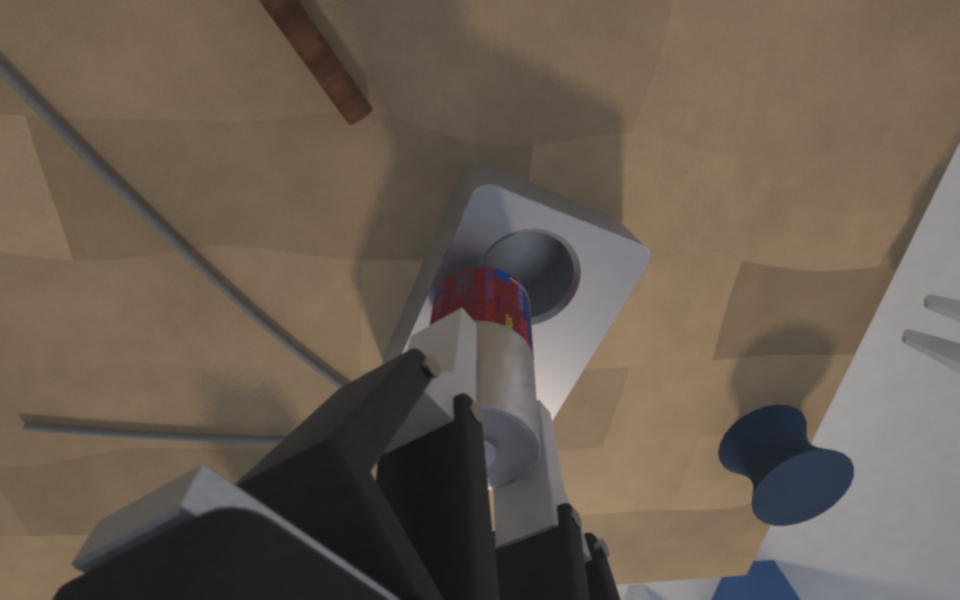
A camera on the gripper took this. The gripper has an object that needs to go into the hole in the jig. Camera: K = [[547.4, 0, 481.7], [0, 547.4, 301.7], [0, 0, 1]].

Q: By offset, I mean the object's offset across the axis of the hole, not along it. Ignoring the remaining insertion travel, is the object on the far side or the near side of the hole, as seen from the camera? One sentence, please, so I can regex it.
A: It is on the far side.

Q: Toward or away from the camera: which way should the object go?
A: Toward the camera

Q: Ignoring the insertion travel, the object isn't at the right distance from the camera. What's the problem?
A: It's too far from the camera.

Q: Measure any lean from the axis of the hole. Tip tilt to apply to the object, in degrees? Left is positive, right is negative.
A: +11°

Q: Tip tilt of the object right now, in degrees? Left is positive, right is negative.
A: -11°

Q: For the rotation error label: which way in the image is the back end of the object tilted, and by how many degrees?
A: Left, 11°

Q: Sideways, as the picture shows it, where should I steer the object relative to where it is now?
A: Further right

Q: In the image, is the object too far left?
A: Yes

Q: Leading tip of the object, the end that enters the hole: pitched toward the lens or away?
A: Toward the lens

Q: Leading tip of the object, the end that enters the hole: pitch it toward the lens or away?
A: Away
